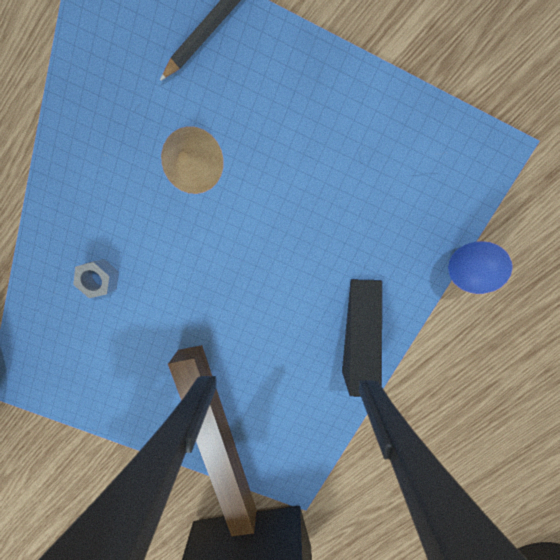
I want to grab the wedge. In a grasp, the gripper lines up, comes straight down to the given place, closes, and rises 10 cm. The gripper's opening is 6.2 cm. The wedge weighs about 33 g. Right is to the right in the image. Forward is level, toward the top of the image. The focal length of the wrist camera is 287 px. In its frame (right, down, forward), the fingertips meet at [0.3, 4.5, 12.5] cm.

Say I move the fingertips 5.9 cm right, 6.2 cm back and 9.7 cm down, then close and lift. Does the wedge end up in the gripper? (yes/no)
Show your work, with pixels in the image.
Open fingertips: [321, 375] and [397, 377]
Their height above the table: 1.3 cm
Way in: clear.
The fingers overlap it by 2.0 cm from their tips.
Width at the pads: 2.3 cm
Once gripped, the pads press on it head-on.
Weight: about 33 g
Center of mass: [362, 347], 2.6 cm horizontally from the middle of where it's gripped
The pads can hold that.
Answer: yes

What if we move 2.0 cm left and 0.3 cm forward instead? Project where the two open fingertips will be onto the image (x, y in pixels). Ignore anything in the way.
[170, 373] and [312, 377]

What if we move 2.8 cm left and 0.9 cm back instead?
[155, 398] and [293, 402]

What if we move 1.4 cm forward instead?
[214, 351] and [361, 355]
